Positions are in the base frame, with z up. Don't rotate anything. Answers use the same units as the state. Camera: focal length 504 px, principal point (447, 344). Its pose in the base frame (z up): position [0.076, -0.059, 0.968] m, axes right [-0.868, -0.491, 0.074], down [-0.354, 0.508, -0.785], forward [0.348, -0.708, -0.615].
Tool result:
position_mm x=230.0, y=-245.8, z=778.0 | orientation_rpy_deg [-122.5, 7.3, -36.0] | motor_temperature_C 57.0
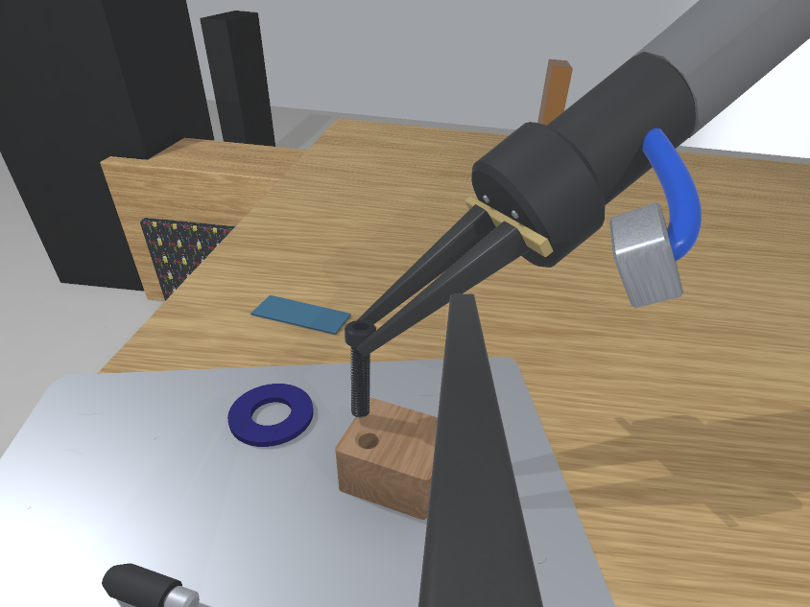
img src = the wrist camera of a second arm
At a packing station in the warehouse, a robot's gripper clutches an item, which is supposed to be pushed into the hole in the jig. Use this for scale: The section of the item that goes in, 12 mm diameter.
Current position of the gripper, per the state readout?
x=230.0, y=-245.8, z=778.0
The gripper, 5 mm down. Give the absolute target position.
x=230.0, y=-245.8, z=773.0
